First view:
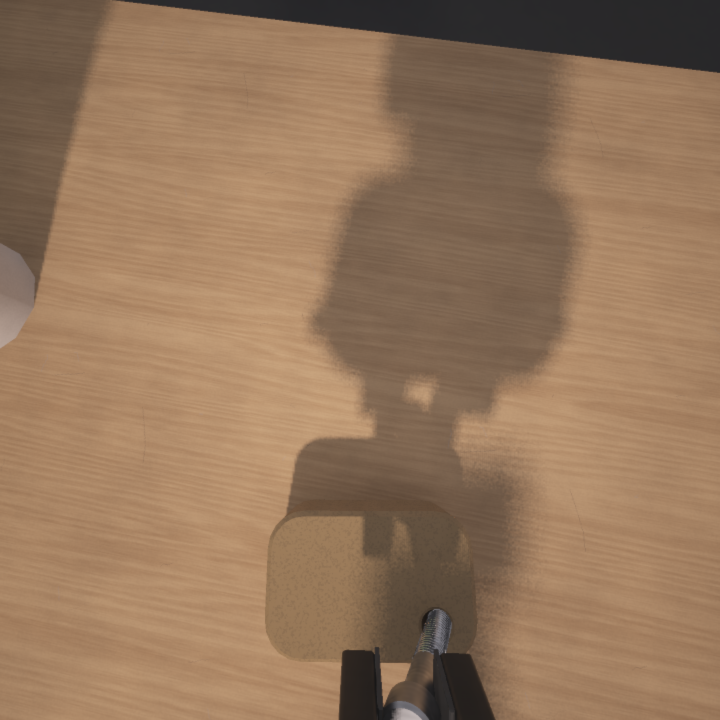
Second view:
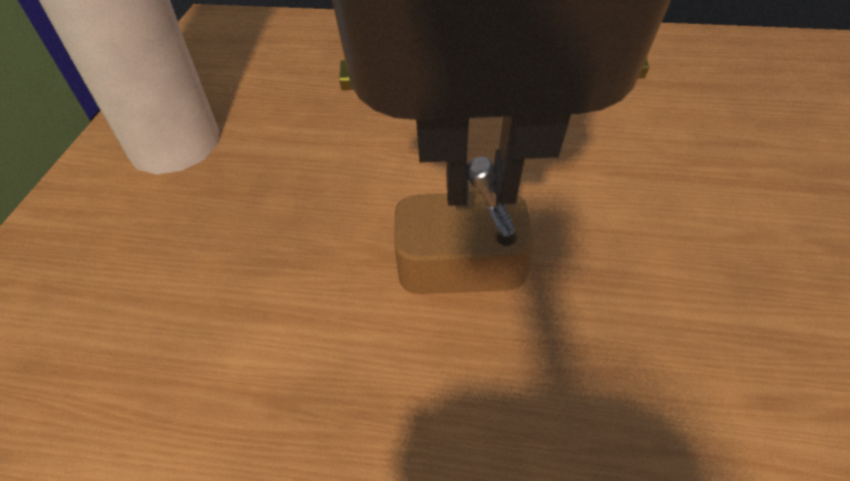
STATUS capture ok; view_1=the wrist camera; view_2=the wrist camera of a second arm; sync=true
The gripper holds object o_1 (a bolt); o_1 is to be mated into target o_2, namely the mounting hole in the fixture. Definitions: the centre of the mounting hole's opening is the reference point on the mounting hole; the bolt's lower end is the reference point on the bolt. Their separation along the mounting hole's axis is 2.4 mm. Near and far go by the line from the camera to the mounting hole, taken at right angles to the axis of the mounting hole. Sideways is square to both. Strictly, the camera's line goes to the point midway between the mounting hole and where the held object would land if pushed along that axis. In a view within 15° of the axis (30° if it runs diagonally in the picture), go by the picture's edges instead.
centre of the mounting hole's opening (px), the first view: (436, 626)
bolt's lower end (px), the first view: (439, 621)
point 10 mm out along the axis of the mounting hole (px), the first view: (443, 641)
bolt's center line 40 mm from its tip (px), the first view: (415, 706)
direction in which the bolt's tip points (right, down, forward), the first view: [0.36, 0.15, 0.92]
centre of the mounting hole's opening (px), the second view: (506, 237)
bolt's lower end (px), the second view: (507, 230)
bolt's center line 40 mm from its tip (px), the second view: (484, 180)
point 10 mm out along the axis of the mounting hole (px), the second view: (507, 223)
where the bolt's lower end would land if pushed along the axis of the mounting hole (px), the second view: (506, 233)
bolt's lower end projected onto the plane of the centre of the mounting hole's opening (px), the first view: (437, 618)
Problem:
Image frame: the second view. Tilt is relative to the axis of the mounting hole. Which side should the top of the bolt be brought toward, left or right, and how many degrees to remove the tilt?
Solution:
Right, 18.3°
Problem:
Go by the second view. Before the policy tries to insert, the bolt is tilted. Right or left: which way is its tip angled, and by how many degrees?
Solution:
Right, 18.3 degrees
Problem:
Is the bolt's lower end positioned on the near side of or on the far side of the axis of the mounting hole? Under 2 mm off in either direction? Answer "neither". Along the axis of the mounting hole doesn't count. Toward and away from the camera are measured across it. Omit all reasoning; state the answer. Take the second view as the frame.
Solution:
far side
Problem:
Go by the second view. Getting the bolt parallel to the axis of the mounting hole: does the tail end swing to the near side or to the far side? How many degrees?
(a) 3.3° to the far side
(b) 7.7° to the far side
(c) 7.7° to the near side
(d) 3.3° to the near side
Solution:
b
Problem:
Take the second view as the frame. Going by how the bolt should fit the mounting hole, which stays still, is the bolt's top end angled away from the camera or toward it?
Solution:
The top end is angled 7.7 degrees toward the camera.
